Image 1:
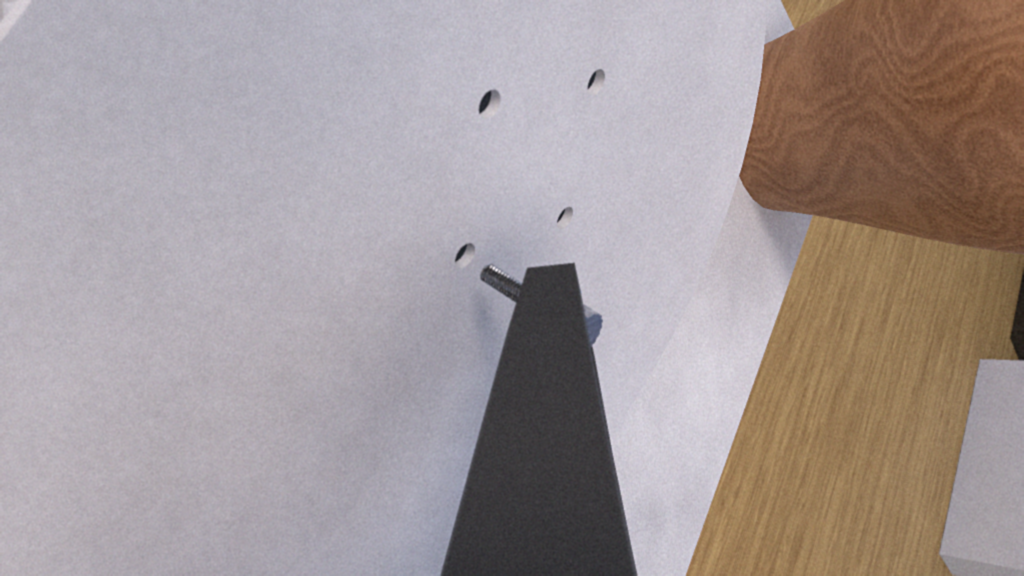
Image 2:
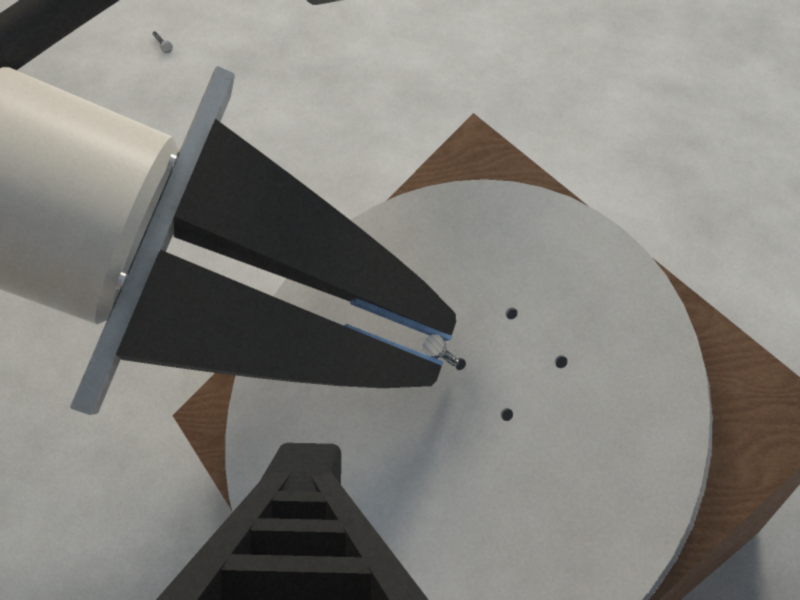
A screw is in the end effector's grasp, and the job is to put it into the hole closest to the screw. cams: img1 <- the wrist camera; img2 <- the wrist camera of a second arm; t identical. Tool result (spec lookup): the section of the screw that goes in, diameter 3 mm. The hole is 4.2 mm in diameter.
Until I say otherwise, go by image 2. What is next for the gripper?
It's lined up and straight, so push it straight in.
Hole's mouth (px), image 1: (465, 255)
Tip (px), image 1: (486, 271)
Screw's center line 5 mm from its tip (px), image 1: (510, 287)
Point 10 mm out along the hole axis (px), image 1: (513, 286)
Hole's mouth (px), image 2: (460, 364)
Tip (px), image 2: (454, 361)
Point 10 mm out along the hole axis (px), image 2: (449, 355)
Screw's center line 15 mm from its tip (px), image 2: (438, 349)
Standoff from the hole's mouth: 4.5 mm
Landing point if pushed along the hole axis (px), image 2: (459, 365)
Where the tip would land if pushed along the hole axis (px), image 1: (465, 258)
